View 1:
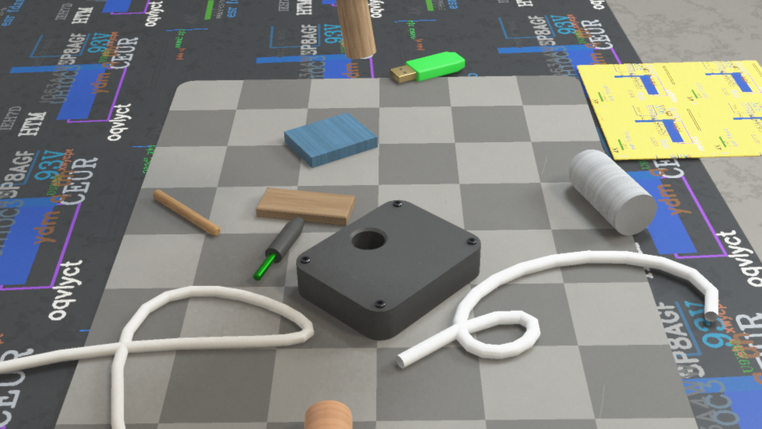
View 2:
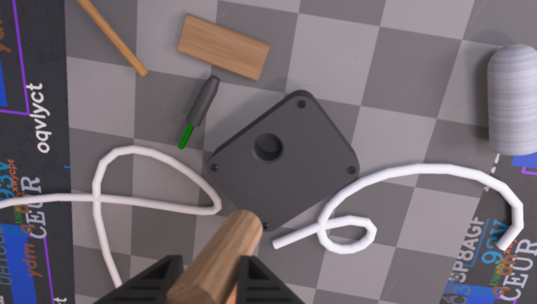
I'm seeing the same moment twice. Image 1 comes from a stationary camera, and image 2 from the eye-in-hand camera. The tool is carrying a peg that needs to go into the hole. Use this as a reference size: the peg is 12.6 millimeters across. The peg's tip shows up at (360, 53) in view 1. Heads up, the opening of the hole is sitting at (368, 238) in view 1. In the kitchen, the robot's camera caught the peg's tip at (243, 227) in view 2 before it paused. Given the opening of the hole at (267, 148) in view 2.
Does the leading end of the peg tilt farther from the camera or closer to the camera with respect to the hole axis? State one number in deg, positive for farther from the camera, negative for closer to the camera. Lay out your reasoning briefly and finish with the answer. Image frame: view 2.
If it were straight, the peg would be seen about 33° from end-on
It's seen about 28° from end-on
Its back end leans 33 - 28 = 5° closer to the camera, so its leading end points farther from the camera
=> 5

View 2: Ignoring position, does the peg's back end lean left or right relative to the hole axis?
Left

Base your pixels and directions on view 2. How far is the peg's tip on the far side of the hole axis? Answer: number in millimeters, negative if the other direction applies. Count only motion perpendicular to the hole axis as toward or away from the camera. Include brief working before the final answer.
View 2: leading end at (243, 227), hole at (267, 148)
View 1: leading end at (360, 53), hole at (368, 238)
Let g be the gap along the axis, d the offset away from view 2's camera, and s the offset to the right in view 2
s ≈ -1.3 mm
In view 2 it looks 26.8 mm out along the axis: 0.36 g + 0.93 d + 0.01 s = 26.8
In view 1 it looks 76.2 mm out along the axis: 0.81 g - 0.58 d - 0.07 s = 76.2
Solving: g = 89.7 mm, d = -5.9 mm
=> -5.9
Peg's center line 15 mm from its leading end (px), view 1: (354, 18)
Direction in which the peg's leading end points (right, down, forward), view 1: [0.16, 0.87, 0.46]
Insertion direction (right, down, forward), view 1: [0.02, 0.83, 0.56]
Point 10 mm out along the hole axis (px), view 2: (266, 155)
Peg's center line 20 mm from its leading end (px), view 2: (224, 257)
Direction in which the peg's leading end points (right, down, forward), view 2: [0.20, -0.22, 0.95]
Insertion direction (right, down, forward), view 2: [0.09, -0.35, 0.93]
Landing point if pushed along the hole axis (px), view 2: (267, 138)
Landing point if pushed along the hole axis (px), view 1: (366, 231)
